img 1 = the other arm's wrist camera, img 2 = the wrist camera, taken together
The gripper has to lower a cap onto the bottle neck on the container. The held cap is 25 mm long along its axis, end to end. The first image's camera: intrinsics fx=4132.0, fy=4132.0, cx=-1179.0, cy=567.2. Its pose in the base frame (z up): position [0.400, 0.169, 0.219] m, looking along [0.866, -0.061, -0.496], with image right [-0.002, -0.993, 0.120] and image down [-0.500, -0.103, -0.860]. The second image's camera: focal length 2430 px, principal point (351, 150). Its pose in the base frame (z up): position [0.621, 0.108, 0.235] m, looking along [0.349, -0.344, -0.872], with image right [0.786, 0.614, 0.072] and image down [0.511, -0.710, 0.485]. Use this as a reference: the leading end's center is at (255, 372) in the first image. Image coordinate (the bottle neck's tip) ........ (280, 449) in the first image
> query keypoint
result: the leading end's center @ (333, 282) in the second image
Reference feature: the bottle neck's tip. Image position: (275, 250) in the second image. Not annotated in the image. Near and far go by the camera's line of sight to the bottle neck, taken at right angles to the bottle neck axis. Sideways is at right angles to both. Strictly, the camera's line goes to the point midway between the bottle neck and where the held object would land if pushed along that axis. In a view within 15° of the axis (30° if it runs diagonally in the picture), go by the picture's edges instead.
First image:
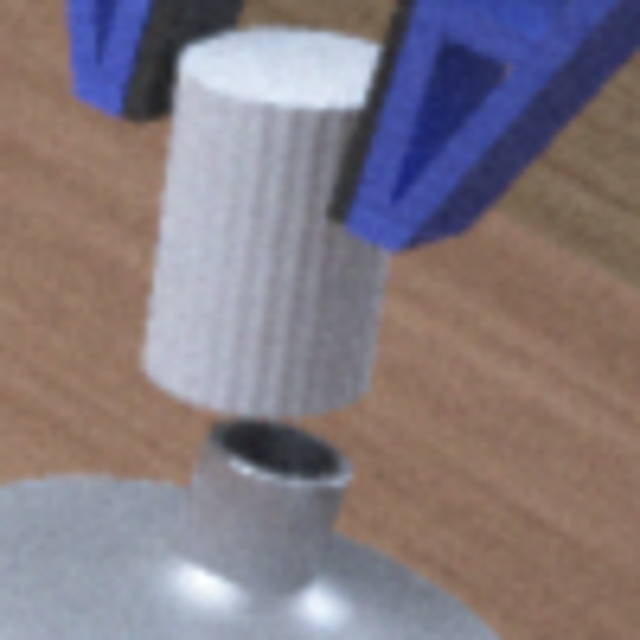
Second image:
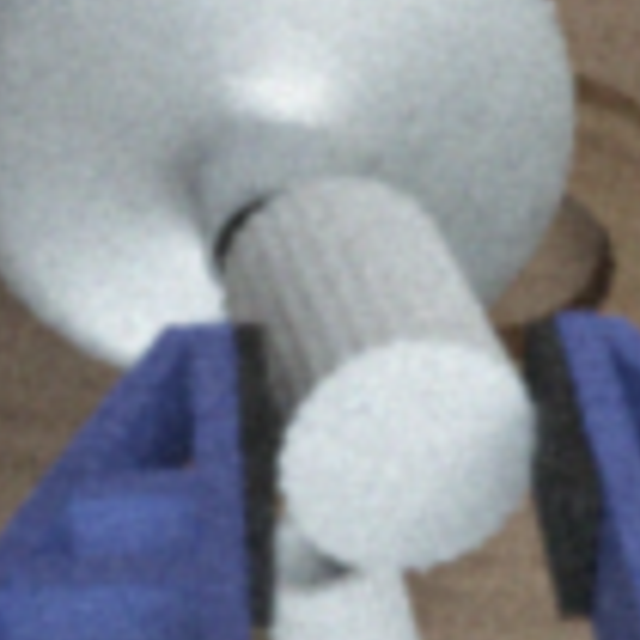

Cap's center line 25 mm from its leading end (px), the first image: (297, 70)
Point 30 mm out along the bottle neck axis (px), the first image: (399, 98)
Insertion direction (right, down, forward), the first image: [-0.12, 0.86, 0.50]
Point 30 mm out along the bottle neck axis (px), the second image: (296, 495)
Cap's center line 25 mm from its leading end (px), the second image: (410, 456)
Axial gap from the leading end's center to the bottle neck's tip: 5 mm
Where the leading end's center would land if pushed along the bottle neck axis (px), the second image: (328, 247)
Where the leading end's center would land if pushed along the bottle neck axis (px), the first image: (237, 427)
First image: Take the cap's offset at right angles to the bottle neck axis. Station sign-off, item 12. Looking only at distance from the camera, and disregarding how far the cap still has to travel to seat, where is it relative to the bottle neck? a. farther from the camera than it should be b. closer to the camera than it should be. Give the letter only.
a
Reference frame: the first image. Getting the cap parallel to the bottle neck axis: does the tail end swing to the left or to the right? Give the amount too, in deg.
Right, 9.2°
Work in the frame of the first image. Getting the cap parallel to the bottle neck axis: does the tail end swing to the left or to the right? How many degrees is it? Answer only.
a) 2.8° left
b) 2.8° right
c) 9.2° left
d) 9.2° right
d
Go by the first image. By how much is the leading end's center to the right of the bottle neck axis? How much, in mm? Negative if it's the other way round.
-4
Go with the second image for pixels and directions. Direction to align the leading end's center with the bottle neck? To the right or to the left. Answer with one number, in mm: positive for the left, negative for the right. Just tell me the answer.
+4
